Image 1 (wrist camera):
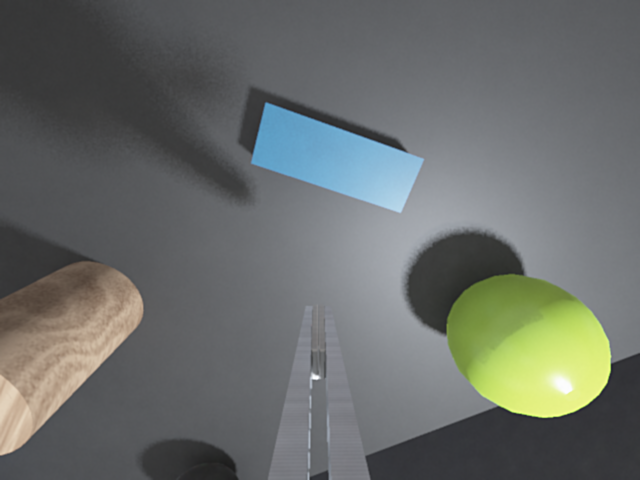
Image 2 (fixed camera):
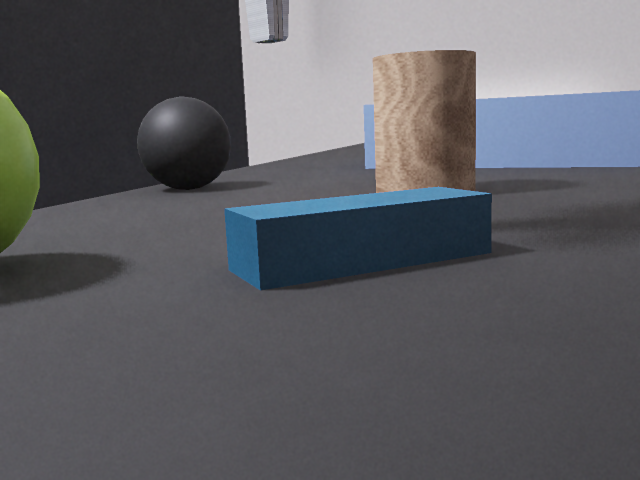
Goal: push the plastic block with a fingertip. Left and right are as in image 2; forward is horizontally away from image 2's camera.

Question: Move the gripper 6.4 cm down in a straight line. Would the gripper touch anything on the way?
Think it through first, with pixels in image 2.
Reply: Path of the gripper's tip: [269, 41] to [278, 210]
Height above the table: 7.6 cm to 1.2 cm
Nothing is in the way.
Answer: No.
